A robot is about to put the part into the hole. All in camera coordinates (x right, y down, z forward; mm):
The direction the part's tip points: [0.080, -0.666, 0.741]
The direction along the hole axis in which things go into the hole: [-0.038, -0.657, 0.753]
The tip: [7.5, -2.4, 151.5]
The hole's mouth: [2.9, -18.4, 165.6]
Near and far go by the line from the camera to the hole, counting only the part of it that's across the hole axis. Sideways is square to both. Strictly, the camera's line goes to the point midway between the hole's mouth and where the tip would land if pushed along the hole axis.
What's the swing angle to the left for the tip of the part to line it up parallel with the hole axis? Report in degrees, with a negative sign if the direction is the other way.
7

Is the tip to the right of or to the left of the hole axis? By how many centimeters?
0.35 cm right

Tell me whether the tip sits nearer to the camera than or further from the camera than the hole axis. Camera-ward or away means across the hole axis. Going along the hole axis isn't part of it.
Further
